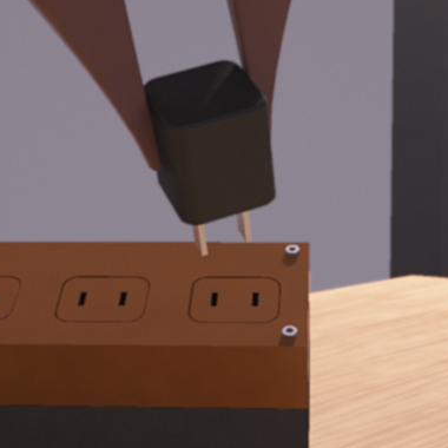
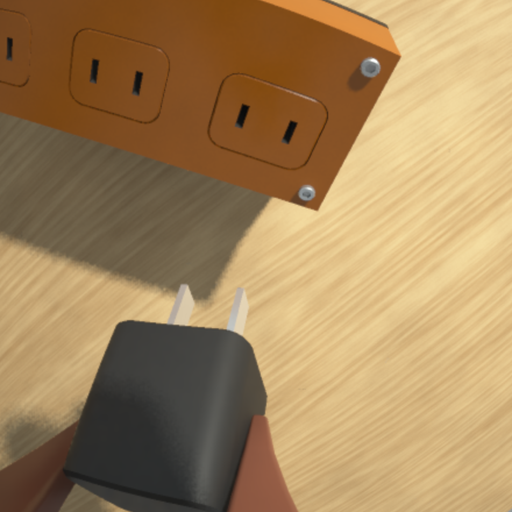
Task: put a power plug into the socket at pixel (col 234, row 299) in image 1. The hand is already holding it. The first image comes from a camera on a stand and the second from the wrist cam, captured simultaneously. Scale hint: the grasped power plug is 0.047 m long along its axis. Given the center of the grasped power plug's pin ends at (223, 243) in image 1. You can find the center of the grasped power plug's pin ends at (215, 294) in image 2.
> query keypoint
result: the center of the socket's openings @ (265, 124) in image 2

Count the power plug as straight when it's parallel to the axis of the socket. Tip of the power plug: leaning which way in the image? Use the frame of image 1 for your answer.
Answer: Right
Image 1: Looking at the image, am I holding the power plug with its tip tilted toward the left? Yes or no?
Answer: No
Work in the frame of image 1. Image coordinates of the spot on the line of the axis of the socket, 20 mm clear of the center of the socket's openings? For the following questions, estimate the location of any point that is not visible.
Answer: (231, 247)
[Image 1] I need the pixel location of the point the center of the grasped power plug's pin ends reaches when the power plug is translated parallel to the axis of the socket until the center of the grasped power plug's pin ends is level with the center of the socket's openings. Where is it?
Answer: (229, 346)
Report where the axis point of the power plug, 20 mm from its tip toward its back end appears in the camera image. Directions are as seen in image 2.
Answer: (192, 374)
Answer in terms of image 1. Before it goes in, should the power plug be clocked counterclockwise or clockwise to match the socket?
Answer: clockwise
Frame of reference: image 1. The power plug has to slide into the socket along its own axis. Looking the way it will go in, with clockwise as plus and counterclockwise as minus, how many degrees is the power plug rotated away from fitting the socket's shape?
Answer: -24°
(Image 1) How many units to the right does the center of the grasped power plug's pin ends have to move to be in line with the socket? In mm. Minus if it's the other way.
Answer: 2.3
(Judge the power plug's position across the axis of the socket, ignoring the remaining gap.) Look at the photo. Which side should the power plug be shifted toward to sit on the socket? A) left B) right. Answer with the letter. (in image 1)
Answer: B
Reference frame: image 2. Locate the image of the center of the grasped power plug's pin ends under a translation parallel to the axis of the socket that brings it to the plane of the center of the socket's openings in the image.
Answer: (241, 188)
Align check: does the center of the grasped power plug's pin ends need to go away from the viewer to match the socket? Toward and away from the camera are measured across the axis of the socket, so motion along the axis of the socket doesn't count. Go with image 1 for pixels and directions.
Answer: Yes
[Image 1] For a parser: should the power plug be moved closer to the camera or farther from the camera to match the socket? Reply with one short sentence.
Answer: It should be moved farther from the camera.
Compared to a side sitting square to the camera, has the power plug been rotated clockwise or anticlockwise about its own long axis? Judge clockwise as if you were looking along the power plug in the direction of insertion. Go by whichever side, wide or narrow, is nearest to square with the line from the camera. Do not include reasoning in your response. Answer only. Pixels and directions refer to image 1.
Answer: Anticlockwise
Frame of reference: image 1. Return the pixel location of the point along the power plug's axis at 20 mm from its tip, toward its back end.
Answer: (215, 182)
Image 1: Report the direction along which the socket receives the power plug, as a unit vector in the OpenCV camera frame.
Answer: [0.04, 0.77, 0.63]
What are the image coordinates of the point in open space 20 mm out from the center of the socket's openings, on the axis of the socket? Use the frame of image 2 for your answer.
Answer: (254, 168)
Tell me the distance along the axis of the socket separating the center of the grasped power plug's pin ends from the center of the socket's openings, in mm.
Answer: 38.0
